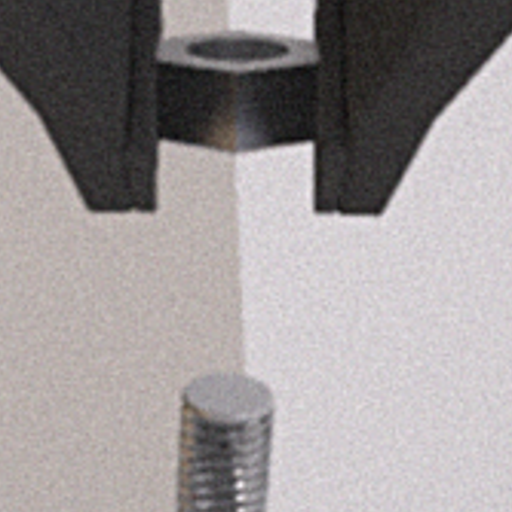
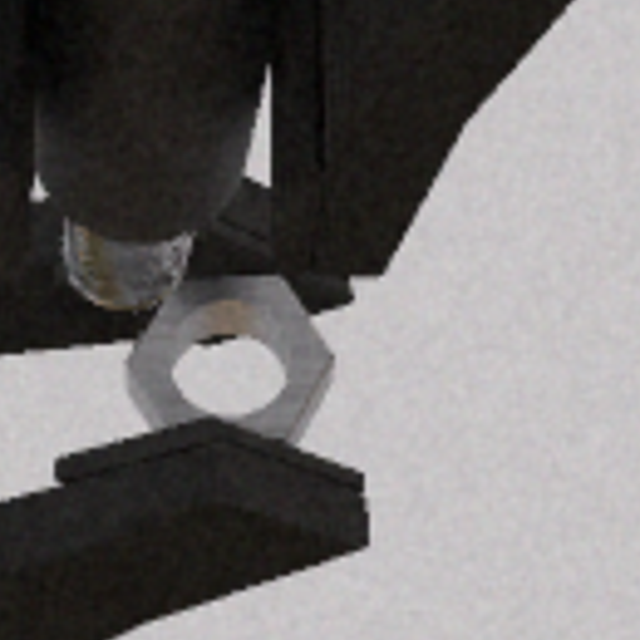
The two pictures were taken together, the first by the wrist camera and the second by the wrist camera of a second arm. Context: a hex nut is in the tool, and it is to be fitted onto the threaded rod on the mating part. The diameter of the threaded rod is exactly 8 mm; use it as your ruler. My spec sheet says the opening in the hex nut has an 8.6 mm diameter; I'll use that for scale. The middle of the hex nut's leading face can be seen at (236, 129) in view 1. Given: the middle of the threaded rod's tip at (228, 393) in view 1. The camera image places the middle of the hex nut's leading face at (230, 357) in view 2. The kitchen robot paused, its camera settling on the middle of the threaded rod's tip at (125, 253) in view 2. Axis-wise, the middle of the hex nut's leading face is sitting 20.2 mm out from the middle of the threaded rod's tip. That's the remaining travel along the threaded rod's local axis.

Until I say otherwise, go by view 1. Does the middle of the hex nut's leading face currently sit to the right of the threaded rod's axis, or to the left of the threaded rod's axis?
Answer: left
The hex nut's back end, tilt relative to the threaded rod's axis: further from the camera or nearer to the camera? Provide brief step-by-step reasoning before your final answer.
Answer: If it were straight, the hex nut would be seen about 70° from end-on
It's seen about 74° from end-on
Its back end leans 74 - 70 = 4° further from the camera, so its leading end points nearer to the camera
So: further
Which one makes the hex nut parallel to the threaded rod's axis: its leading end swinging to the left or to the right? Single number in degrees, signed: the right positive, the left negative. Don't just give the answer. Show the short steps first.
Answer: Leading end at (236, 129)
10 mm back along its center line: (238, 10)
If it were straight, that would be at (243, 12)
The difference has a component of 5.8 px to the left
At about 12.47 px/mm, that's 5.8 / 12.47 = 0.5 mm
Its back end leans asin(0.5 / 10) = 3° that way, so its leading end points to the right
So: -3
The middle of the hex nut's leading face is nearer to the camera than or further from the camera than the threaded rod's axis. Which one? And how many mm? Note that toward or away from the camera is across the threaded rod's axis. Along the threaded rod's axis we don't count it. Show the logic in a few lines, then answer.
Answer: View 1: leading end at (236, 129), threaded rod at (228, 393)
View 2: leading end at (230, 357), threaded rod at (125, 253)
Let g be the gap along the axis, d the offset away from view 1's camera, and s the offset to the right in view 1
s ≈ -0.7 mm
In view 1 it looks 21.6 mm out along the axis: 0.87 g + 0.49 d = 21.6
In view 2 it looks 8.2 mm across the axis (right is positive): 0.99 d - 0.15 s = 8.2
Solving: g = 20.2 mm, d = 8.2 mm
So: further, 8.2 mm
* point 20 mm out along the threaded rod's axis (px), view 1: (243, 168)
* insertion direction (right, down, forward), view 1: [-0.05, 0.95, 0.30]
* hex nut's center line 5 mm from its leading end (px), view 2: (229, 381)
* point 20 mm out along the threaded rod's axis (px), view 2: (113, 349)
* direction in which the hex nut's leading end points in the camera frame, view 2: [-0.02, -0.45, -0.89]
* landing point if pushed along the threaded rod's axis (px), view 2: (256, 262)
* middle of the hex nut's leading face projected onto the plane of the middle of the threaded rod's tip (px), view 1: (222, 347)
